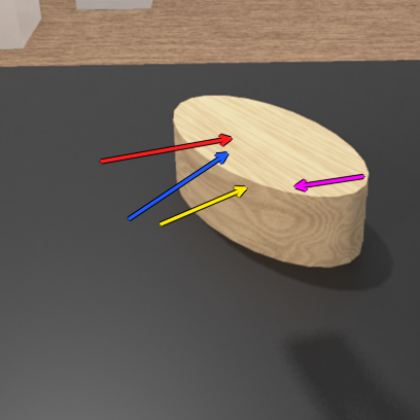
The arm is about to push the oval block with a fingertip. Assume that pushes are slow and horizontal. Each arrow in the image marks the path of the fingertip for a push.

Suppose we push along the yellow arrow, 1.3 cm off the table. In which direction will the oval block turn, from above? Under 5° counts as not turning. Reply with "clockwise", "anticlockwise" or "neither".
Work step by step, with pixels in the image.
The push goes from [161, 224] to [244, 188].
In the image, it goes mostly right.
The center of mass is at [263, 172]. Projected to the push's height, it's at [263, 180].
The push's line passes through the center of mass.
Pushing right, through the center of mass, slides it with almost no turn.
Answer: neither
